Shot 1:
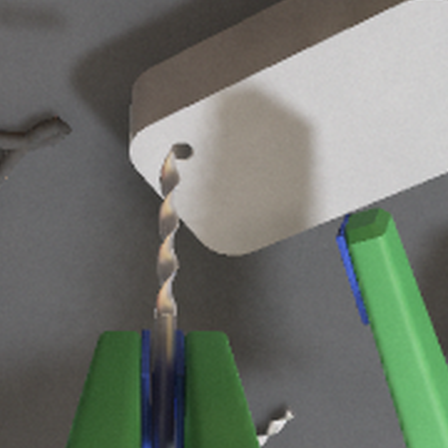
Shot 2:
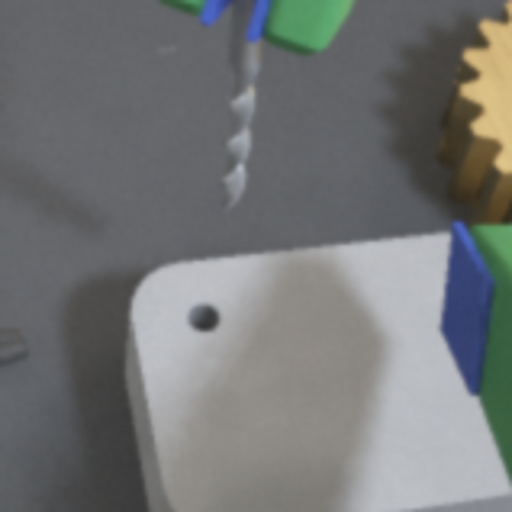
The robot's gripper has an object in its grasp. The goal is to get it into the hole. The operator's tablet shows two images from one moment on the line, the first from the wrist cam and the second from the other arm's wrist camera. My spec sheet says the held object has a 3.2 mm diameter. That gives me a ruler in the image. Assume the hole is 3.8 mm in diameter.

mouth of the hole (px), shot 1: (181, 152)
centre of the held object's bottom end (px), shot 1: (170, 158)
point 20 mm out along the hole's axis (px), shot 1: (180, 240)
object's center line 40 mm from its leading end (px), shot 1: (163, 385)
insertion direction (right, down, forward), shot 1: [0.01, -0.80, 0.60]
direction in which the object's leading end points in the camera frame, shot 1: [0.03, -0.86, 0.51]
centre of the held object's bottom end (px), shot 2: (229, 199)
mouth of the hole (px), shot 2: (203, 316)
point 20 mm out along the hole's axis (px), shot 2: (221, 223)
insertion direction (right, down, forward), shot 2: [-0.02, 0.52, 0.85]
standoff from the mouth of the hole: 11.3 mm
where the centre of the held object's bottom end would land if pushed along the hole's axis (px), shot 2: (219, 251)
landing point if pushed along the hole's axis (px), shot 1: (171, 109)

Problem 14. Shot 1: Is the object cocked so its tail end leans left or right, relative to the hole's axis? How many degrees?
left, 1°

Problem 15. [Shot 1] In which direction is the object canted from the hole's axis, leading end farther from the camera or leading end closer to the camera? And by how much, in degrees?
closer, 7°

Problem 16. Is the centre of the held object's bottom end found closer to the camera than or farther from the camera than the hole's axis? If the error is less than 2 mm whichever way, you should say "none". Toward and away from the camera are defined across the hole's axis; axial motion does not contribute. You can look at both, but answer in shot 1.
closer

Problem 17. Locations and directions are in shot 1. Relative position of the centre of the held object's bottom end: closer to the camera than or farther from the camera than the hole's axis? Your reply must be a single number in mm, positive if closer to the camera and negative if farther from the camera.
9.1

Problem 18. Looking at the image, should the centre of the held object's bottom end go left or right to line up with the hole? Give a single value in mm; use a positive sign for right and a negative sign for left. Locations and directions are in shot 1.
1.7

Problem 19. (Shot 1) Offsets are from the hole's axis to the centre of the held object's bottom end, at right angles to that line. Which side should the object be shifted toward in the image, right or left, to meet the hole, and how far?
Right, 1.7 mm
